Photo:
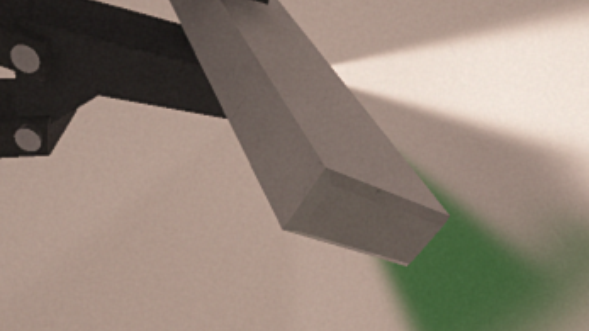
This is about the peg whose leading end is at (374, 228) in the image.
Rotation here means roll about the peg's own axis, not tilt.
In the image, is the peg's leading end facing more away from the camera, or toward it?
toward
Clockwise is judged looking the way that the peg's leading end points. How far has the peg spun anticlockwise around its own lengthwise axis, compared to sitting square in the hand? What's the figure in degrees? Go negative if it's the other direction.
17
